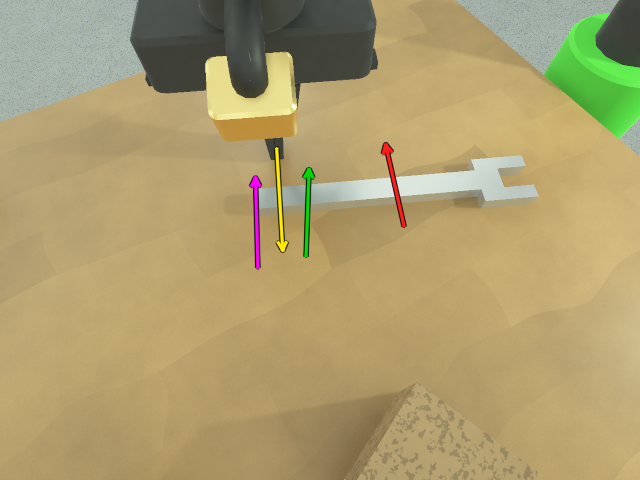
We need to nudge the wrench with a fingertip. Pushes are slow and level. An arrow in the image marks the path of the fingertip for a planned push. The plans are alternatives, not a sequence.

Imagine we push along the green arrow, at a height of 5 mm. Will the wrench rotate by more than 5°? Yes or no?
Yes

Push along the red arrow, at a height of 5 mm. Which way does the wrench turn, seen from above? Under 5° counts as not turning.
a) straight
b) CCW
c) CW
c

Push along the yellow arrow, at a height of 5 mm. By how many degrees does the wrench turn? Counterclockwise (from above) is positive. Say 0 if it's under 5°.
24
